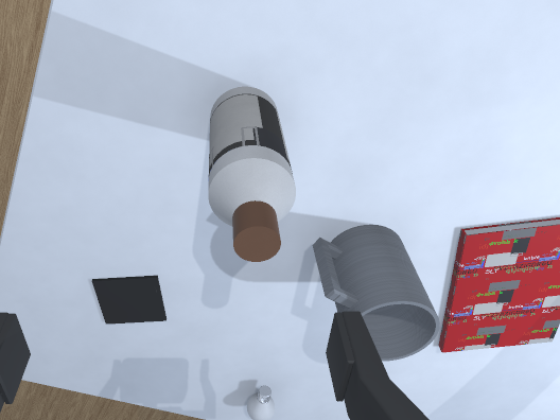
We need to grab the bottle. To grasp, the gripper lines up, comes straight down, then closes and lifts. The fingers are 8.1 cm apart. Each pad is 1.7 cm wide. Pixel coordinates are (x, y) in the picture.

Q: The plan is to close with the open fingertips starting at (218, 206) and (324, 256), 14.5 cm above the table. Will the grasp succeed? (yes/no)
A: yes
